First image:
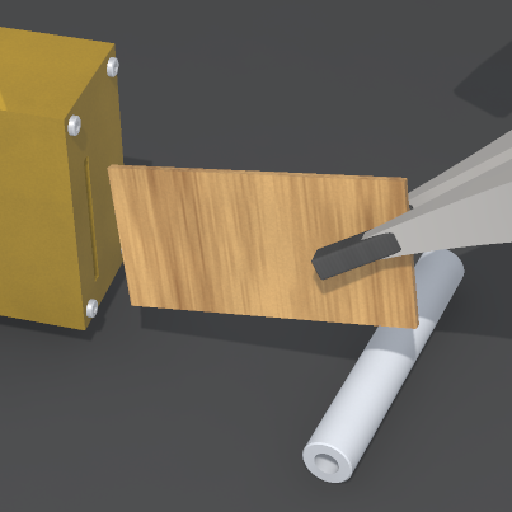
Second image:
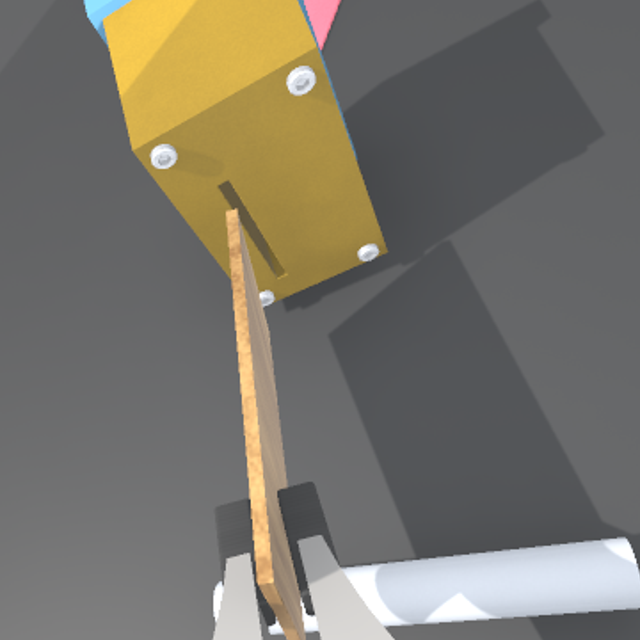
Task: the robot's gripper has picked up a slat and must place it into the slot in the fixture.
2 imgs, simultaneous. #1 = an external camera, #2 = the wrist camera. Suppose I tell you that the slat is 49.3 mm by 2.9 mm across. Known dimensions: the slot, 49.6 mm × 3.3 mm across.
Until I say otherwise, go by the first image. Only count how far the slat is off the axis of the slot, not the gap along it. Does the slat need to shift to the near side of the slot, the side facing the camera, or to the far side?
far

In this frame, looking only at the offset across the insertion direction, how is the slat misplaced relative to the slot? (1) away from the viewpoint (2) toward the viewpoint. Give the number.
2

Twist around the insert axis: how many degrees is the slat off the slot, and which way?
11°, clockwise

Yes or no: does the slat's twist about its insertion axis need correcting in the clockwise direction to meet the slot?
No

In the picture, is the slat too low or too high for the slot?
It's too low in the picture.

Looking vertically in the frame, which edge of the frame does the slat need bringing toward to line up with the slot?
The top edge

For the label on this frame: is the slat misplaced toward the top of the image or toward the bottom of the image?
Bottom

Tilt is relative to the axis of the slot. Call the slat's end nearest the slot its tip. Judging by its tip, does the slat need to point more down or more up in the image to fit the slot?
up

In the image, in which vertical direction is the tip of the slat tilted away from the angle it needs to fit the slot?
Down

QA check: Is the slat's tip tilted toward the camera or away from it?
The tip is tilted 12° away from the camera.

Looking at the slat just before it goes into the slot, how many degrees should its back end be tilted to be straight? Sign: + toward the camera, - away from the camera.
-12°

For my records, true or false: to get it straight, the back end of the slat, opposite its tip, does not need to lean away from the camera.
False
